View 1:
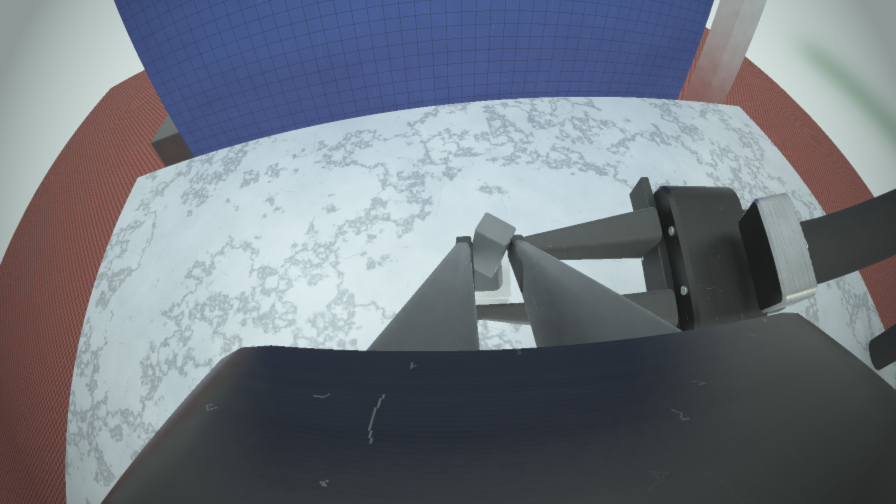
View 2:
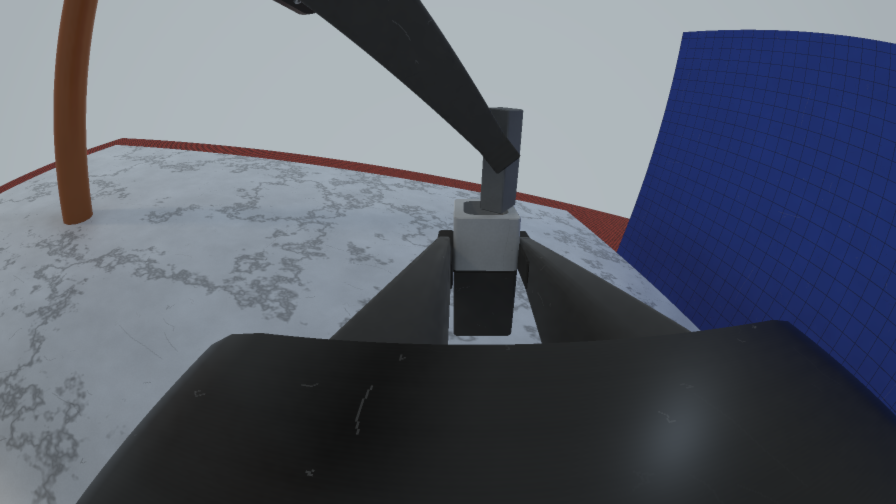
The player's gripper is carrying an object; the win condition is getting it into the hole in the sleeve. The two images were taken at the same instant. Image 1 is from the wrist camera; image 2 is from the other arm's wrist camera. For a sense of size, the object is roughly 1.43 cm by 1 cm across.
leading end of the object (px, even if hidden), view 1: (483, 263)
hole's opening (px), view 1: (480, 274)
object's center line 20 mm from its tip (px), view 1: (489, 248)
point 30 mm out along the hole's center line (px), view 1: (482, 253)
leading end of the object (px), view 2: (497, 207)
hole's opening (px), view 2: (485, 207)
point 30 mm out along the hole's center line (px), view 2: (486, 134)
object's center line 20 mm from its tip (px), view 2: (501, 159)
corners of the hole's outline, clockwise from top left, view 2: (463, 200), (503, 201), (510, 215), (463, 214)
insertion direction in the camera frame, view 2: [0.00, 0.93, 0.37]
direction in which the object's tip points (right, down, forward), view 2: [-0.03, 0.89, 0.45]
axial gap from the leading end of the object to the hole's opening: 0.8 mm
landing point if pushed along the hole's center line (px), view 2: (497, 208)
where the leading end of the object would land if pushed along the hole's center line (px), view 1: (483, 264)
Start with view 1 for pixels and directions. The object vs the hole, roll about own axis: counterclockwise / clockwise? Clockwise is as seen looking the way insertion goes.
clockwise
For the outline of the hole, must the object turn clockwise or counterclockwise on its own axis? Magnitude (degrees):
32° counterclockwise
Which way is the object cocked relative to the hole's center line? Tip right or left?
left
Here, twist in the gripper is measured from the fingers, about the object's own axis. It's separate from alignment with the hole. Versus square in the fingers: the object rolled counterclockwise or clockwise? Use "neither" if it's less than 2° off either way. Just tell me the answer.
clockwise
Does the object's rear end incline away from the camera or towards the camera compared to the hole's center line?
away
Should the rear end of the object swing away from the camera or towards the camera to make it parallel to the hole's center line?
towards
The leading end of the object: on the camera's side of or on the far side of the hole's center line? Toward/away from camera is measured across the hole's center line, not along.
far side
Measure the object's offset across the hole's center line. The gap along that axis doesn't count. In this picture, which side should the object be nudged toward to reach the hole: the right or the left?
It should be nudged toward the left.
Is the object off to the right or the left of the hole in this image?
The right
